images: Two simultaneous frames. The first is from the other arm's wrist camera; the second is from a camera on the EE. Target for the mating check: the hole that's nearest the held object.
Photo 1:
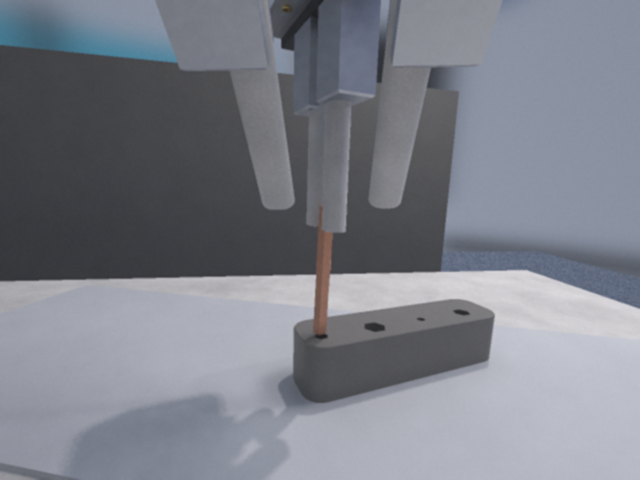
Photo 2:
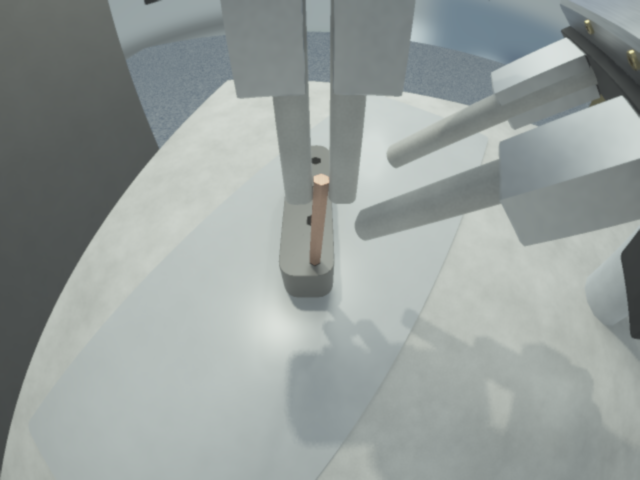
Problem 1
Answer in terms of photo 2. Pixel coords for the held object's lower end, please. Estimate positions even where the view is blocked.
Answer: (314, 260)

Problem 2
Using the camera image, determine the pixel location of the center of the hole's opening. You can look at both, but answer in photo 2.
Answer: (315, 261)

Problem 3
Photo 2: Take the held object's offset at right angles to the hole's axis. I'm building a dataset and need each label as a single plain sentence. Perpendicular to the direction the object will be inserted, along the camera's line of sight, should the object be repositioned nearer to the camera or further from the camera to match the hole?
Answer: It should be repositioned further from the camera.

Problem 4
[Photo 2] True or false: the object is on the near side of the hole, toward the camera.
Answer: True

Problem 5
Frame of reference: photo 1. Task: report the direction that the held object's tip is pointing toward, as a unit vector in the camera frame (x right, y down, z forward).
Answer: [-0.06, 0.97, 0.25]

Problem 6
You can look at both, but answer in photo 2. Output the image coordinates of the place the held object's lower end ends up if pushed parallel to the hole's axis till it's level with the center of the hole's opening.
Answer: (314, 262)

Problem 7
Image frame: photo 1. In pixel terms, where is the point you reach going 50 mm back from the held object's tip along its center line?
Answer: (324, 245)

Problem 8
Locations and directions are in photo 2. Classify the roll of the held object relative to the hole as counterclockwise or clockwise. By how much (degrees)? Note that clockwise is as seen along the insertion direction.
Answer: 0°

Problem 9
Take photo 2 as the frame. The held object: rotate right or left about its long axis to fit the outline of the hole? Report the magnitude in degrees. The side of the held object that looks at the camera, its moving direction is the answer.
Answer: 0°

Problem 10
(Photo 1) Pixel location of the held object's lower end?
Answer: (319, 331)

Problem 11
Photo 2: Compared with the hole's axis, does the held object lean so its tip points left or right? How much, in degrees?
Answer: Left, 4°

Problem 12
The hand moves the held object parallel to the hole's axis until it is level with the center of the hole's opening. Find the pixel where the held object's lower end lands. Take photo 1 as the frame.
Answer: (319, 336)

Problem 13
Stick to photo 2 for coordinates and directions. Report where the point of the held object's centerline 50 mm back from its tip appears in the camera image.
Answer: (318, 209)

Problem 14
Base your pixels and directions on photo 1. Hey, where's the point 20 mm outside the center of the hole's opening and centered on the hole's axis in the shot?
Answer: (322, 302)

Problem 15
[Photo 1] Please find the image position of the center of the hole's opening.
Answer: (321, 336)

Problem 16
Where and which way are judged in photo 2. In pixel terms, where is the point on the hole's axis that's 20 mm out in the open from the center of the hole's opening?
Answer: (314, 243)
